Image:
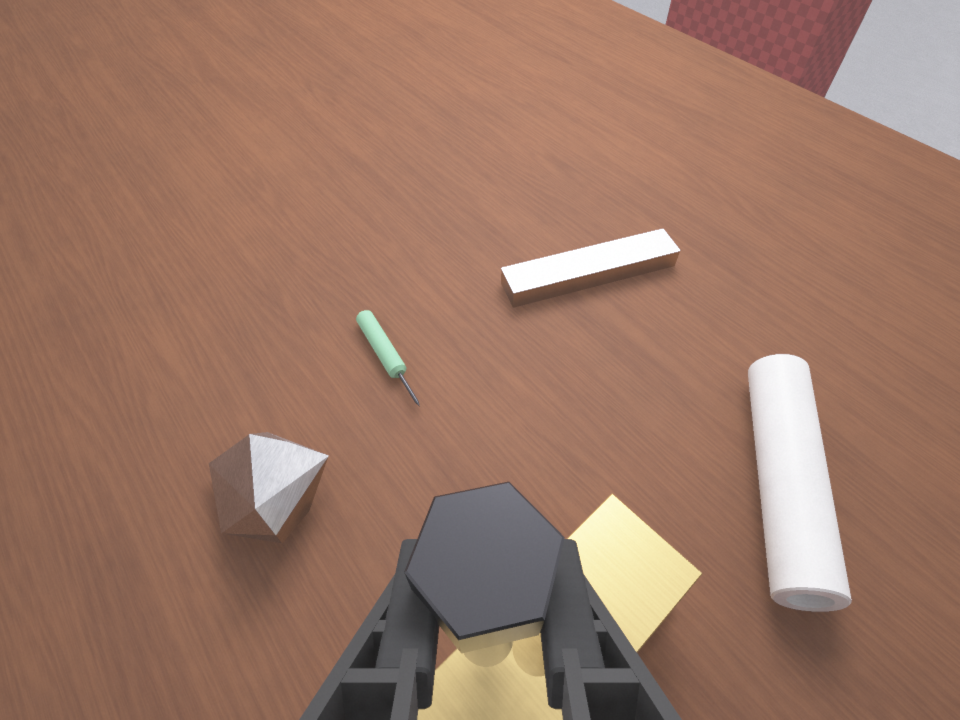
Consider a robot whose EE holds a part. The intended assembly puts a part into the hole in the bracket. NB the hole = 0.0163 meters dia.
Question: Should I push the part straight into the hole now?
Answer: Not yet. Move the part 17 mm right and 2 mm up in the image. Then guide it straight in.
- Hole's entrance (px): [537, 648]
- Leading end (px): [486, 636]
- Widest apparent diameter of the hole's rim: 55 px
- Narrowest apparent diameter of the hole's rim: 49 px
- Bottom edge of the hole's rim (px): [538, 676]
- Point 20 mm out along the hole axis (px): [541, 636]
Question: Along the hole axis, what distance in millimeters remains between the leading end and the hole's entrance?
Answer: Can't tell exactly when looking along the axis: about 25 to 48 mm. A side view would settle it.
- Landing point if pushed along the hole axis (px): [486, 656]
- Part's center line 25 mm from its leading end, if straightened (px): [486, 615]
